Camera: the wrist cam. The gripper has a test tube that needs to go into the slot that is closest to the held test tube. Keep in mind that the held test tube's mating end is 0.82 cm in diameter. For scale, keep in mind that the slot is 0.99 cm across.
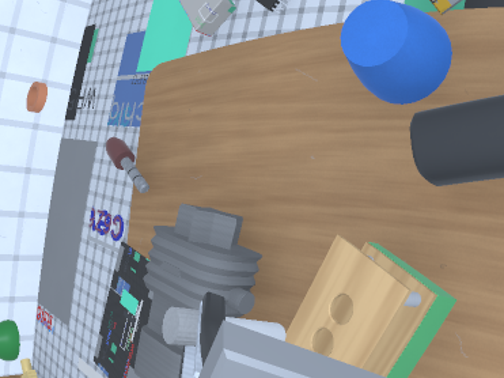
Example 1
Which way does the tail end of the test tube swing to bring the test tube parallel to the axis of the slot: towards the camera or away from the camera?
Towards
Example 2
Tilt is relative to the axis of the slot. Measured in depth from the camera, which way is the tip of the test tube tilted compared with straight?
Toward the camera
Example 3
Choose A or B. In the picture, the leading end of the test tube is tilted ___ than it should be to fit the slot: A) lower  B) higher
A
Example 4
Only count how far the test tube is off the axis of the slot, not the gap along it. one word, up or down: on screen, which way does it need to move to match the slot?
down
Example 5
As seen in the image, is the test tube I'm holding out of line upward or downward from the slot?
upward
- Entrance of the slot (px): (321, 342)
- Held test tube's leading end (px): (278, 336)
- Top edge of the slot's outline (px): (322, 328)
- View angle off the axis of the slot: 41°
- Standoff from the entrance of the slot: 22.6 mm
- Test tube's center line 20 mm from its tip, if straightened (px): (227, 334)
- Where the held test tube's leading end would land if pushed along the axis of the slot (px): (325, 338)
